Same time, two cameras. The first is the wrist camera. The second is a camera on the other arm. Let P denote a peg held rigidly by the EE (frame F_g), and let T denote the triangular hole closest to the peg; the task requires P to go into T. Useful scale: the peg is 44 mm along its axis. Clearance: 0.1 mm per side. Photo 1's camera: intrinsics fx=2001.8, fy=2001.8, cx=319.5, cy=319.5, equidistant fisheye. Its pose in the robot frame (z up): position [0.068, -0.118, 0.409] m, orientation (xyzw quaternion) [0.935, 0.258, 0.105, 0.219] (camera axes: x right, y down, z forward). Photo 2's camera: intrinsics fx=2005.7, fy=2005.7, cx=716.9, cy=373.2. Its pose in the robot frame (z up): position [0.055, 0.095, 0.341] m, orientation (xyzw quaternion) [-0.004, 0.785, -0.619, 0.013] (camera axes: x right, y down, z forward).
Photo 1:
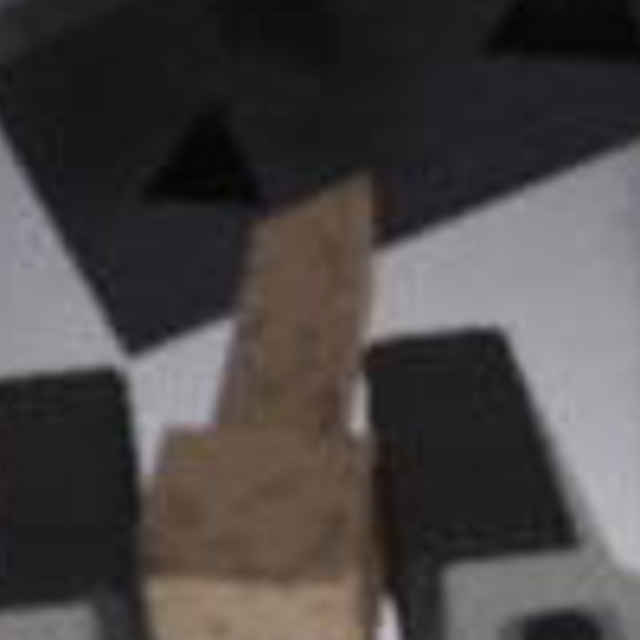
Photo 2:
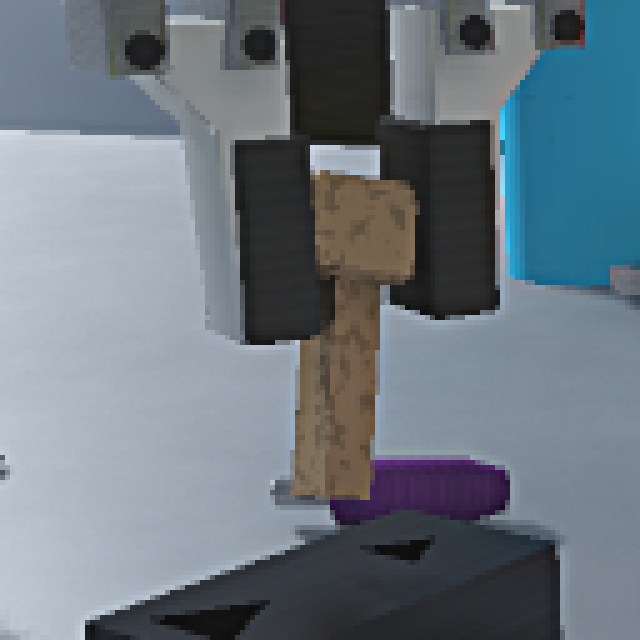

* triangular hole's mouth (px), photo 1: [207, 169]
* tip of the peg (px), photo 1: [333, 226]
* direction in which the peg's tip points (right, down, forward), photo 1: [0.13, -0.66, 0.74]
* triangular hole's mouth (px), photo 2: [403, 549]
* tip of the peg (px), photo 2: [328, 497]
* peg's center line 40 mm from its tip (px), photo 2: [344, 212]
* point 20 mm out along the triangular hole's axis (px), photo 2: [396, 412]
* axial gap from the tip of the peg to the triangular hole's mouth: 9.0 mm
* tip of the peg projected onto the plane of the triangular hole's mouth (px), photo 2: [332, 559]
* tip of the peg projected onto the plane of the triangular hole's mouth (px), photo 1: [324, 181]

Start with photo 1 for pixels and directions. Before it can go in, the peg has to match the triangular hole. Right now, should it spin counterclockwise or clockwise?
counterclockwise

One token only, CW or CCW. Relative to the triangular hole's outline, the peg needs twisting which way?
CCW

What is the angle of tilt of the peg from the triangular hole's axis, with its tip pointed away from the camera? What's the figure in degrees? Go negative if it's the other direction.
-13

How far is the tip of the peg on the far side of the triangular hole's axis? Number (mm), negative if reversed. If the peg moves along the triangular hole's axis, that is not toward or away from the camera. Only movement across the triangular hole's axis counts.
+2.8

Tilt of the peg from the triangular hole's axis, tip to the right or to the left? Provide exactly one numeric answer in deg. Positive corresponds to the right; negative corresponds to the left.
+14

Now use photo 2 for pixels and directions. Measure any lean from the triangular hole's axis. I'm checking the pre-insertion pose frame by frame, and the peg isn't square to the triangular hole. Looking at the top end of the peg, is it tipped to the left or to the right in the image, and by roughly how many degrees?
To the right, about 7°

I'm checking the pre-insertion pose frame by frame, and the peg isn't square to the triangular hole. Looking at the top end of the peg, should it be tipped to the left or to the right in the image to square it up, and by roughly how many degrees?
To the left, about 7°
